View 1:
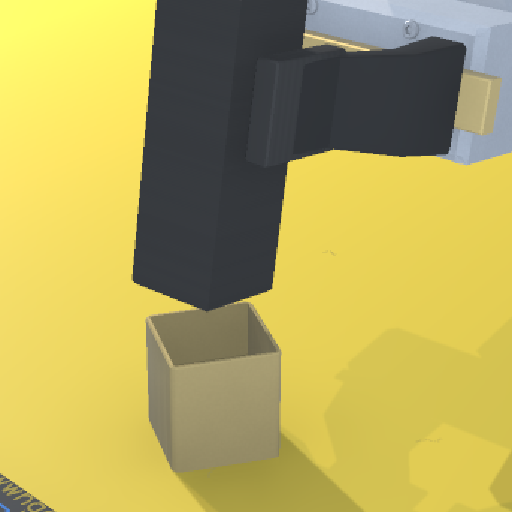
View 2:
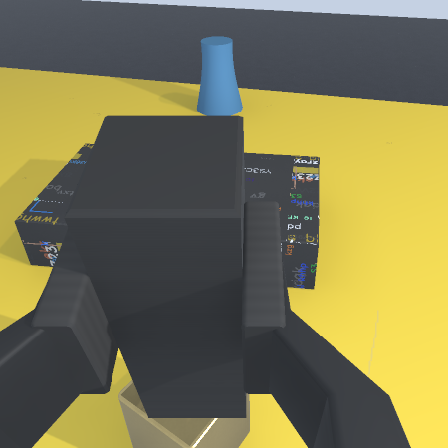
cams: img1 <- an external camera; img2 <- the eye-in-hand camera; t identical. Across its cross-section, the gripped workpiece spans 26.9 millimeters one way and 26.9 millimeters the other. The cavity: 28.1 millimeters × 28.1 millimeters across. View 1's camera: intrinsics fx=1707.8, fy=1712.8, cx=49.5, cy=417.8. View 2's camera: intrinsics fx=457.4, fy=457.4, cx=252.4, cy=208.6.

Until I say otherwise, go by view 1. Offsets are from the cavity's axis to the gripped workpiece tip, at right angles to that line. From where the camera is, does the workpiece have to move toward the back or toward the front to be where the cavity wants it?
front
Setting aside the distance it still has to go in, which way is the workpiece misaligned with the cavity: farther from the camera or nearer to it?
Farther
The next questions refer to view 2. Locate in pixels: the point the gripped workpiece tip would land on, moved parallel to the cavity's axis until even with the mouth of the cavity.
x=203, y=393
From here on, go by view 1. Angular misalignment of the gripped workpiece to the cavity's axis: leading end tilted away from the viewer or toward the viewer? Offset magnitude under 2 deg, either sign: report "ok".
Toward
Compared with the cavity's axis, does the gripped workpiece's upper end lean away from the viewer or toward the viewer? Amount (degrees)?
8 deg away
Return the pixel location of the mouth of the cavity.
x=212, y=333
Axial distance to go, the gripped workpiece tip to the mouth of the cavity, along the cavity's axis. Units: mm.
10.5 mm
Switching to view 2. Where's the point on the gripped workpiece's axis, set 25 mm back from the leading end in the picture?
x=193, y=329
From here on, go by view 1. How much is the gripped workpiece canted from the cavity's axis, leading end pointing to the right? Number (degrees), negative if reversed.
-6
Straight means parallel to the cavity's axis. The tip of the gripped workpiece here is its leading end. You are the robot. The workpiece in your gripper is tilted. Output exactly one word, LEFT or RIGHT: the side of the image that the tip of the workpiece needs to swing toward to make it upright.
RIGHT
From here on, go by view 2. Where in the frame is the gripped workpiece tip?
x=201, y=372
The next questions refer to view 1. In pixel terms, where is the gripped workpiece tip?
x=201, y=288
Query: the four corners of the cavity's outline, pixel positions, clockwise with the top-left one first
x=149, y=316, x=247, y=302, x=277, y=351, x=174, y=366
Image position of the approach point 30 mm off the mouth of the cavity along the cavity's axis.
x=211, y=233
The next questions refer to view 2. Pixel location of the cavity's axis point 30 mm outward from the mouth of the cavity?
x=175, y=320
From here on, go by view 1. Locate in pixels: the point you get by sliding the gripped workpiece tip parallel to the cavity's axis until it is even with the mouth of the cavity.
x=202, y=322
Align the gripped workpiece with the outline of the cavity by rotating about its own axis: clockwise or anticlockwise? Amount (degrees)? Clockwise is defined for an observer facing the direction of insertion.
34 deg clockwise
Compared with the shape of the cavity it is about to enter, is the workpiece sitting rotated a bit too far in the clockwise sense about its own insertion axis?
No
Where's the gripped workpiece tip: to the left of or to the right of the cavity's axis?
Left
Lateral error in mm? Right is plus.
-2.6 mm
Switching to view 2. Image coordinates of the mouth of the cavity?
x=185, y=384
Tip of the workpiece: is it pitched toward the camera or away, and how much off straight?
Away, 10°
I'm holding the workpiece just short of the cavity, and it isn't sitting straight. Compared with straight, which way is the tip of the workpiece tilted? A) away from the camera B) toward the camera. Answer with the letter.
A
